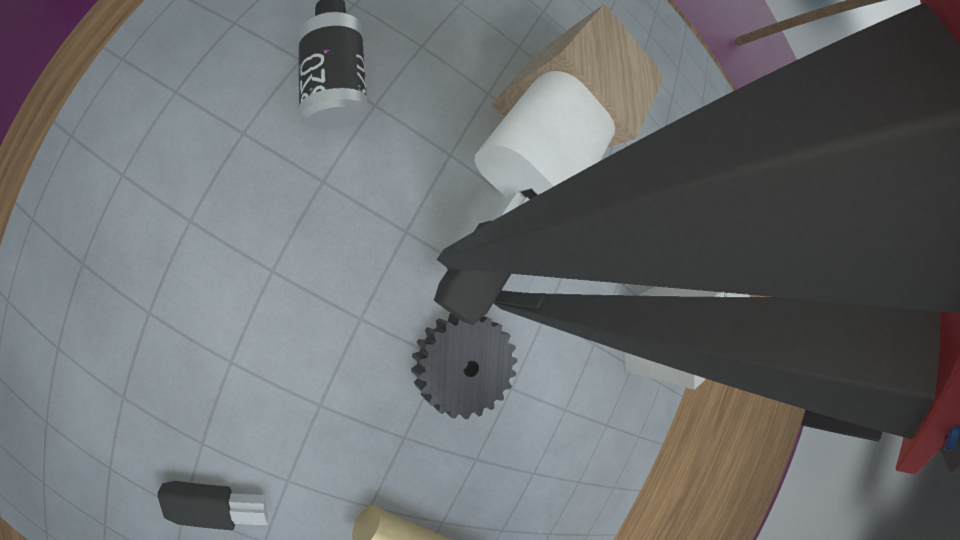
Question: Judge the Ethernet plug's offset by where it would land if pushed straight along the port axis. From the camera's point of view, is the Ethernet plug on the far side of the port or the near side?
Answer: The far side

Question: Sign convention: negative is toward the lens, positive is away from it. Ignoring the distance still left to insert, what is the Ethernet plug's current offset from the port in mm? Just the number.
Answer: 3.6

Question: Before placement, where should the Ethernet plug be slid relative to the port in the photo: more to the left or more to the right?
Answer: It should be slid more to the right.

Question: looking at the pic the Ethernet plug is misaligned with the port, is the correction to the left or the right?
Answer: to the right
